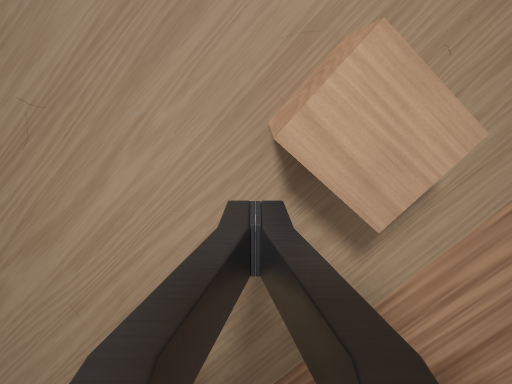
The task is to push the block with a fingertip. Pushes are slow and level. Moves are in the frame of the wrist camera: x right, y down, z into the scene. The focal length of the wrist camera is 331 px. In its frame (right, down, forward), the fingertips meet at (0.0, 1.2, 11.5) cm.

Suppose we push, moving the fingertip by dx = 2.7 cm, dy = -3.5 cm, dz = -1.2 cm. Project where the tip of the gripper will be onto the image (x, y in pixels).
(341, 116)

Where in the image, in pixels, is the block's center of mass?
(360, 127)

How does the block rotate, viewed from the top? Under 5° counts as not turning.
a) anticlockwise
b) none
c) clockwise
c
